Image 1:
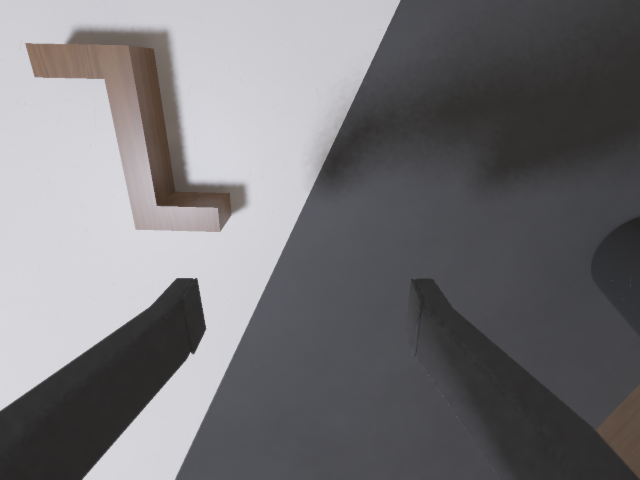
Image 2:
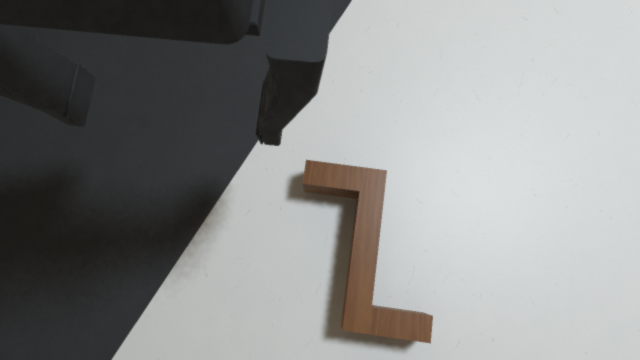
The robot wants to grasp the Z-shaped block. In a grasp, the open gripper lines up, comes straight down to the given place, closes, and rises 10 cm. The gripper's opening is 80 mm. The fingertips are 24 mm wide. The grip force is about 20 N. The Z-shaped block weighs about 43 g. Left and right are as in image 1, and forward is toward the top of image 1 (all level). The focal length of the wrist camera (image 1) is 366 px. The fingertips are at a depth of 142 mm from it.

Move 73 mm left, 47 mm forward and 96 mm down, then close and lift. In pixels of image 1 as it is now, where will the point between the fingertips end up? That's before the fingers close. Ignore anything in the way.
(187, 139)

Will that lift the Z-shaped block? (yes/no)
yes
